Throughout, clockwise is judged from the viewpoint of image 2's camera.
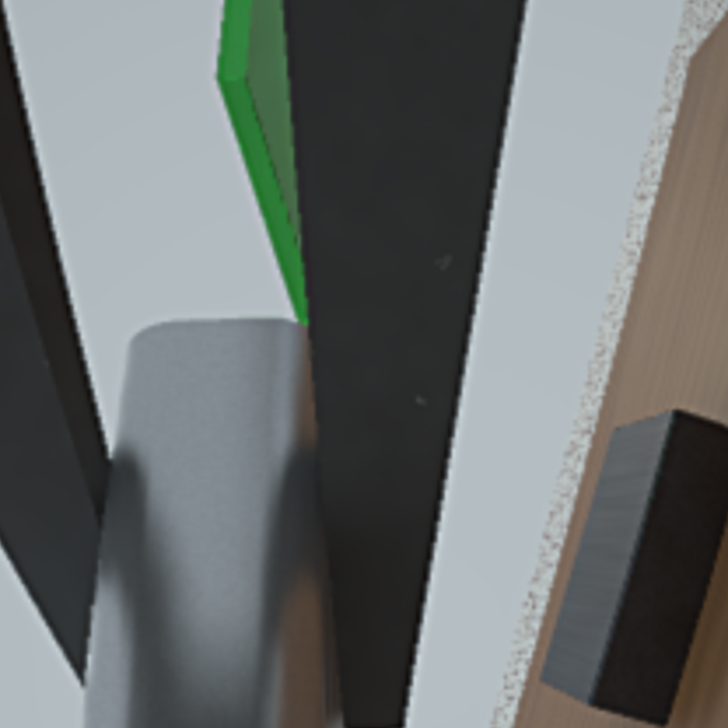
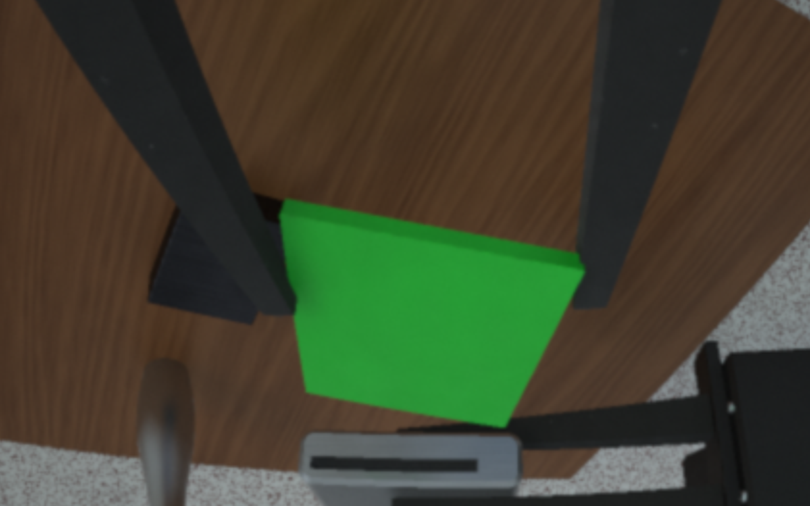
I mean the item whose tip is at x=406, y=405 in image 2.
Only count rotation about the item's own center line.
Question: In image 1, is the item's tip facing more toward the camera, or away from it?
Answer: Toward
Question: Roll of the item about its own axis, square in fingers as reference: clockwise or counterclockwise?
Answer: Clockwise
